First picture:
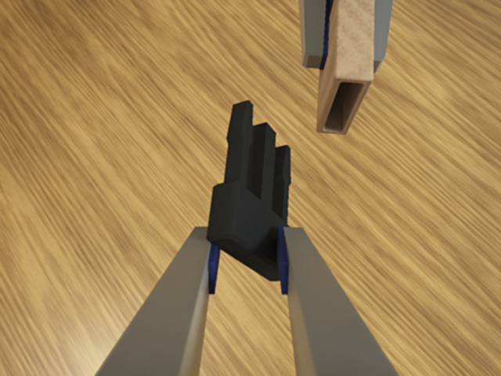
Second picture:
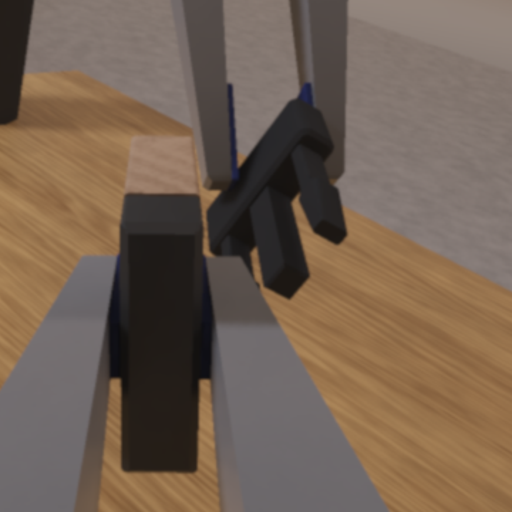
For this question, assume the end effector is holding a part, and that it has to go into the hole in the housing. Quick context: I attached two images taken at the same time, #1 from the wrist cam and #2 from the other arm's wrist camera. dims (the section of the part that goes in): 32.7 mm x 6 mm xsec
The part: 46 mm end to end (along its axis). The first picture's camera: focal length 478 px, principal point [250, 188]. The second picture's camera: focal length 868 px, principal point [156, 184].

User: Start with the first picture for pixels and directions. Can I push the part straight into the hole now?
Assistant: Not yet. Swing the part's back end 11° further from the camera, pivoting on its leading end. Twist it 31° clockwise, as seen from its back end. Shift the part 24 mm to the right and 8 mm nearer to the camera. Then guide it straight in.

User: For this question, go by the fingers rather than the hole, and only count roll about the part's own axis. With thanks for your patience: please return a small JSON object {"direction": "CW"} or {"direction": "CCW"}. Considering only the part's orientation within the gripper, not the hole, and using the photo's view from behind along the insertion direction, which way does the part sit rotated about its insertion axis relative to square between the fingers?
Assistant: {"direction": "CCW"}
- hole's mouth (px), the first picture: [341, 109]
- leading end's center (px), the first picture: [263, 128]
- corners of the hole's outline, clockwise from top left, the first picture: [340, 81], [364, 83], [341, 132], [322, 131]
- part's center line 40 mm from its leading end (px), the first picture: [254, 242]
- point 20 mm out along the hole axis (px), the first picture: [339, 171]
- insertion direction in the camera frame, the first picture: [0.09, -0.95, 0.29]
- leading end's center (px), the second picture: [287, 283]
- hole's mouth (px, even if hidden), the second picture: [161, 237]
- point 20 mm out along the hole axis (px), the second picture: [161, 199]
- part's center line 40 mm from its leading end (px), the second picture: [264, 177]
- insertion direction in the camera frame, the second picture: [-0.01, 0.32, -0.95]
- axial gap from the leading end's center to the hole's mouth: 4 mm
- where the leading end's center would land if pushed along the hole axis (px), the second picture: [289, 291]
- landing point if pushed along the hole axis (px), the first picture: [264, 118]

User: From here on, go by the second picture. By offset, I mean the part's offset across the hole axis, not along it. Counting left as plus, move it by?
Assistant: 21 mm

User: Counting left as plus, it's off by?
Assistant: -21 mm
